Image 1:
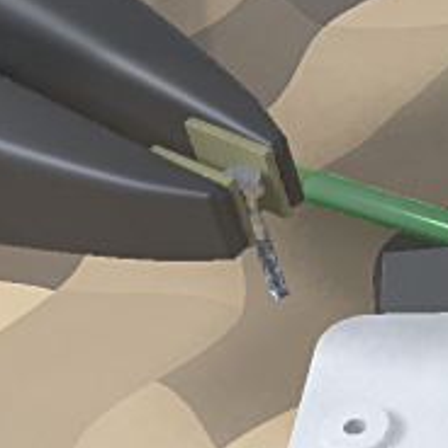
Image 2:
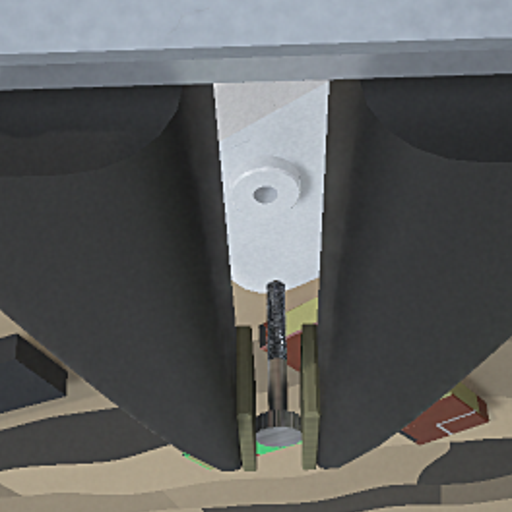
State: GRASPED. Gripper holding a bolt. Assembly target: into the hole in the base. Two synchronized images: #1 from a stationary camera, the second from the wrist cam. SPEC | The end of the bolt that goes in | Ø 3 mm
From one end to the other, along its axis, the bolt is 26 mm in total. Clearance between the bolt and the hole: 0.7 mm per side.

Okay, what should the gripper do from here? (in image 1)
Tilt the bolt's rear end 2° to the far side, pivoting on its tip. Shift the bolt 5.9 mm right and 8.0 mm to the near side. Then guide it straight in.
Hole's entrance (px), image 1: (355, 426)
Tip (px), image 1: (281, 295)
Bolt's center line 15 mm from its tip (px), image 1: (257, 229)
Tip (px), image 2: (275, 285)
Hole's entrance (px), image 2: (265, 195)
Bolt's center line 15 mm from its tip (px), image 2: (277, 369)
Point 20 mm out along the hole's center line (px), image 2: (272, 286)
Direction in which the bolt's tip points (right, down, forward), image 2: [-0.01, -0.92, 0.40]
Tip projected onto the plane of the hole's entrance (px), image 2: (265, 154)
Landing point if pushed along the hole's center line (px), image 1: (315, 407)
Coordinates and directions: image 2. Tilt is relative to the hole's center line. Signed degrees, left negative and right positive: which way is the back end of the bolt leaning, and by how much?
-3°
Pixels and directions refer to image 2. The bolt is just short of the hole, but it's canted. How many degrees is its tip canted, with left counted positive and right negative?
-3°
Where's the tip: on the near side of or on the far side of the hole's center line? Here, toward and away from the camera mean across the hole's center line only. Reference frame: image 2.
Near side
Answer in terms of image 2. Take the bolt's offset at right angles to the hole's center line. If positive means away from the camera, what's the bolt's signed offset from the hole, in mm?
-9.9 mm
